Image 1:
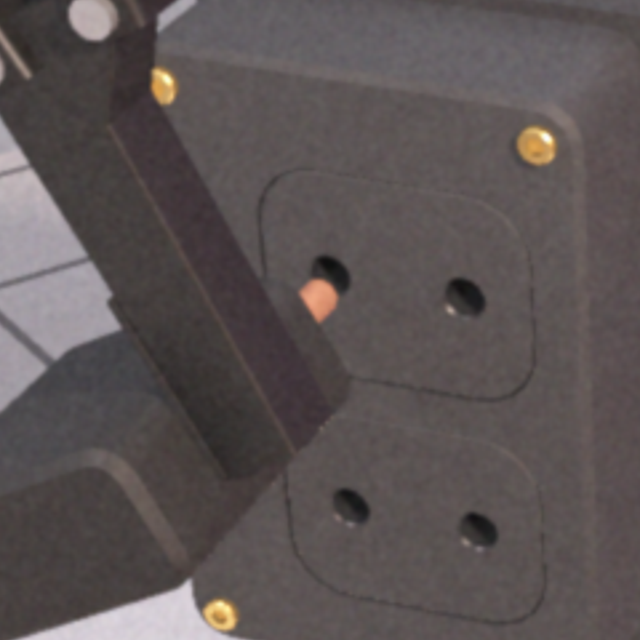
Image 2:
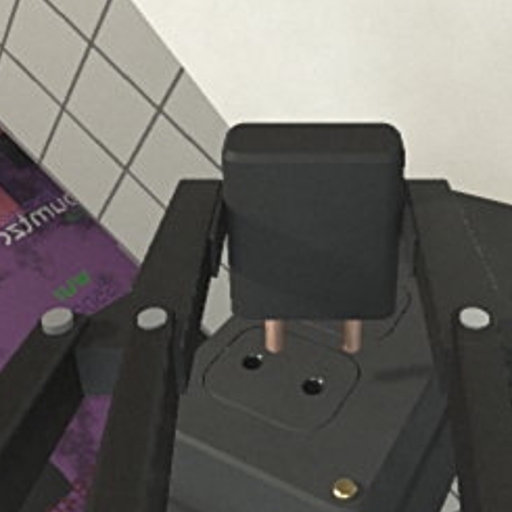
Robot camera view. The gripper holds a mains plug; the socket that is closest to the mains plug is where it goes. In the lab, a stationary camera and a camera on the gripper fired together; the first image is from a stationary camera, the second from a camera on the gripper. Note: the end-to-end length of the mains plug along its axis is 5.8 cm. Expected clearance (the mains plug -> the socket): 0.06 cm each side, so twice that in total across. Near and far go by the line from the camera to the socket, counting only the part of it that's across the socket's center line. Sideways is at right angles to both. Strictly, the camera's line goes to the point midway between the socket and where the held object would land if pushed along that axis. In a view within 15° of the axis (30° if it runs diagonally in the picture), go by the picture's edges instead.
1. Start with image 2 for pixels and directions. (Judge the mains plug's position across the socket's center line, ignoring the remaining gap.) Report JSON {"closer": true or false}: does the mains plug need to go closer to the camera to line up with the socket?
{"closer": false}
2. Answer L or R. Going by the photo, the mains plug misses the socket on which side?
R
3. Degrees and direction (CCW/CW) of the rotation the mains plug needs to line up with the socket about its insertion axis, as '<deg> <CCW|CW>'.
29 CW
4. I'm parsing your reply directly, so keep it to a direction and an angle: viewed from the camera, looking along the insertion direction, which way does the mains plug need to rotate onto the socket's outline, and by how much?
clockwise 29°
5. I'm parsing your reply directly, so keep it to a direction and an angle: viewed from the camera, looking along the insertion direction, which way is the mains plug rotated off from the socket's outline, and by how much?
counterclockwise 29°
